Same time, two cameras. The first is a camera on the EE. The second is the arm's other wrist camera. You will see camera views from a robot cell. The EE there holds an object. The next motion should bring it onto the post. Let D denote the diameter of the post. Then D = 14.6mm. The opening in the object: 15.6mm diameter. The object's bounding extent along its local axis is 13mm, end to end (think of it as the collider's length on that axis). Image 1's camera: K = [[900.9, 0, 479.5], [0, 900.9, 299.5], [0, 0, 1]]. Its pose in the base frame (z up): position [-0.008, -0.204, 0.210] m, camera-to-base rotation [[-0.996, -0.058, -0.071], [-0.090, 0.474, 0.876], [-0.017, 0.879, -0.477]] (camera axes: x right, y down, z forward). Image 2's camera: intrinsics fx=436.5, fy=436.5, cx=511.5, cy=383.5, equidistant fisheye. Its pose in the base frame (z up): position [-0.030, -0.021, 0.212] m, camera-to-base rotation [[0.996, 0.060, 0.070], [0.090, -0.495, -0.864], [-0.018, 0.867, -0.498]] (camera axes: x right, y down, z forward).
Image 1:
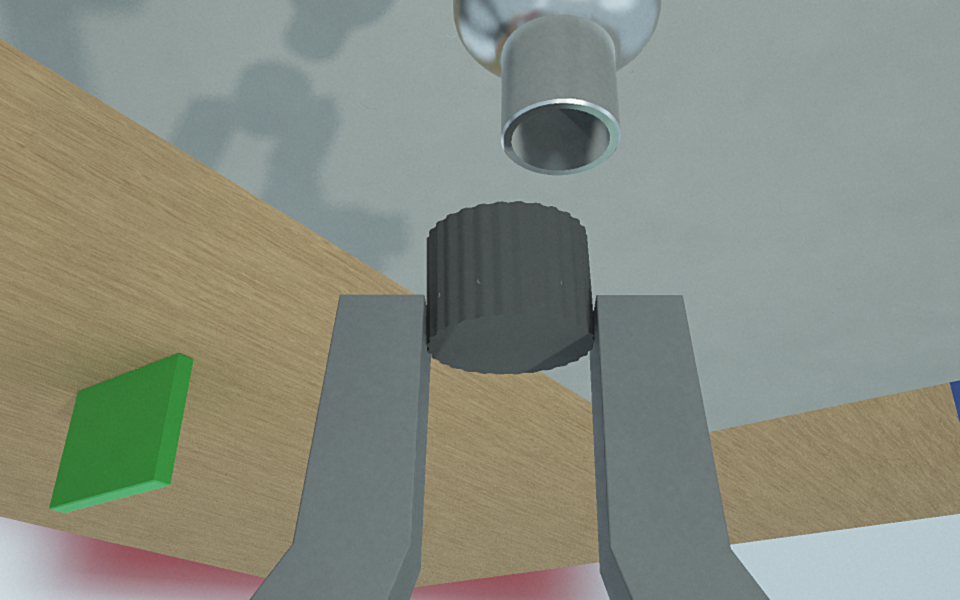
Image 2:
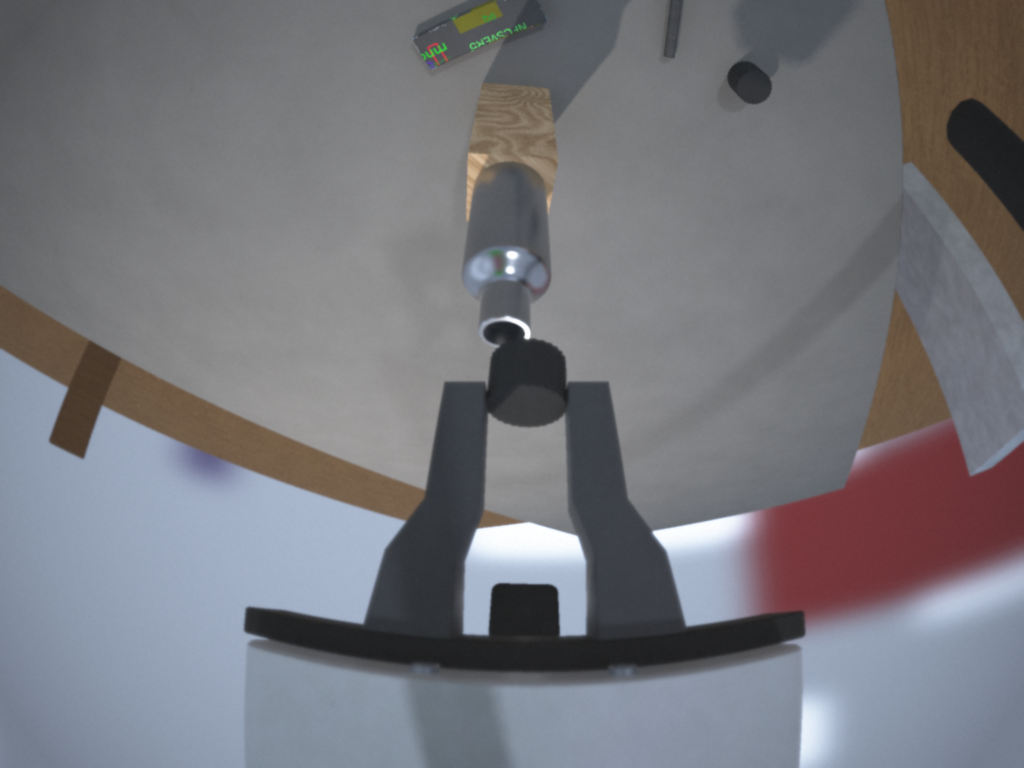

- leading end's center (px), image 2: (528, 362)
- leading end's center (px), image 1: (506, 241)
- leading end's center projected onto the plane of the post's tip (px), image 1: (506, 161)
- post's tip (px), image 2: (504, 333)
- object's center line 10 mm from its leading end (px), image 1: (509, 318)

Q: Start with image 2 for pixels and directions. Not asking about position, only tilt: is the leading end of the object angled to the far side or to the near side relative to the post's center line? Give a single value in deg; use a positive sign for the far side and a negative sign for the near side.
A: 4.6

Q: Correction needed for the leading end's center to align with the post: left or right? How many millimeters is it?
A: left, 6 mm

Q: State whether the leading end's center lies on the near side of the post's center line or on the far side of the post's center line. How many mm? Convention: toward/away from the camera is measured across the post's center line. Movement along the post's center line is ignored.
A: near side, 4 mm

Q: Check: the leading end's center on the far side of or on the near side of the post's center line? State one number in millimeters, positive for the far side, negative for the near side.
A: -4
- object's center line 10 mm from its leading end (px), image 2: (526, 395)
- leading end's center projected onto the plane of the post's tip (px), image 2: (528, 325)
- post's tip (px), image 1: (560, 141)

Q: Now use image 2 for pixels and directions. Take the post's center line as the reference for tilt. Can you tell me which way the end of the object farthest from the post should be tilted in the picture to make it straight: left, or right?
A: Right

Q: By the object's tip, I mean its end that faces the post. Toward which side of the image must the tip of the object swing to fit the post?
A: Left
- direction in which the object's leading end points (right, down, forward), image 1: [-0.02, -0.91, 0.41]
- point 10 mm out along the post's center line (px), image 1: (562, 209)
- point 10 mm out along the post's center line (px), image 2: (503, 364)
